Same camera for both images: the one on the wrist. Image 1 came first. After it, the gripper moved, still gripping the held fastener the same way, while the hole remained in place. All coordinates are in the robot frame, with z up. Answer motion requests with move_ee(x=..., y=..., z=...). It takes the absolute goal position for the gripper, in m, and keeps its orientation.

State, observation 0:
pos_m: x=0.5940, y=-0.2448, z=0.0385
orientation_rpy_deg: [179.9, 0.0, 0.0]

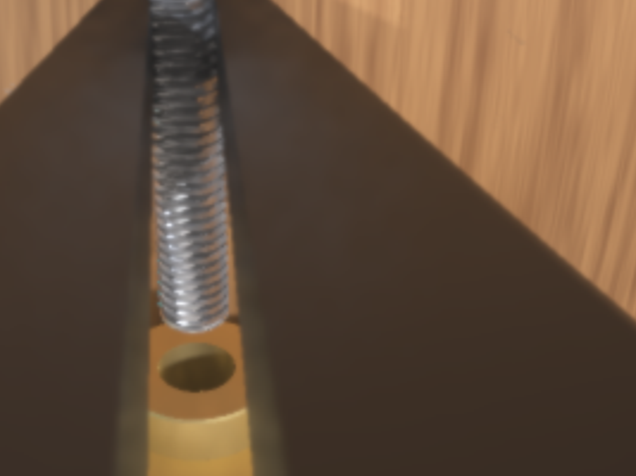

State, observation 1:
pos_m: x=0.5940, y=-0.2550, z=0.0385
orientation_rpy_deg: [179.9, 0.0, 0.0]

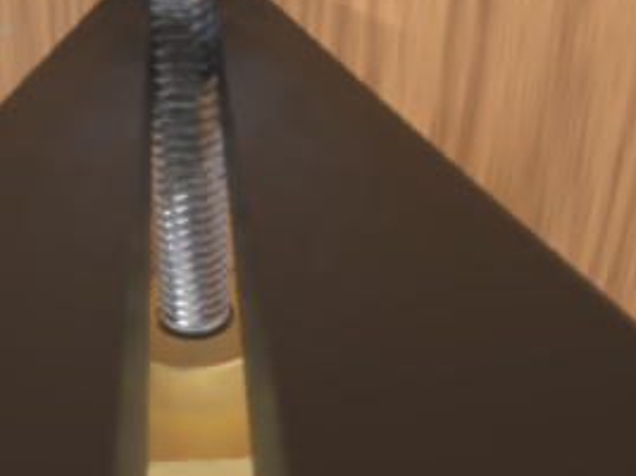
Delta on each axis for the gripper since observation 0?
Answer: x=0.0000, y=-0.0102, z=0.0000

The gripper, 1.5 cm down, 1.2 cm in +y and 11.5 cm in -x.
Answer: move_ee(x=0.4790, y=-0.2430, z=0.0235)
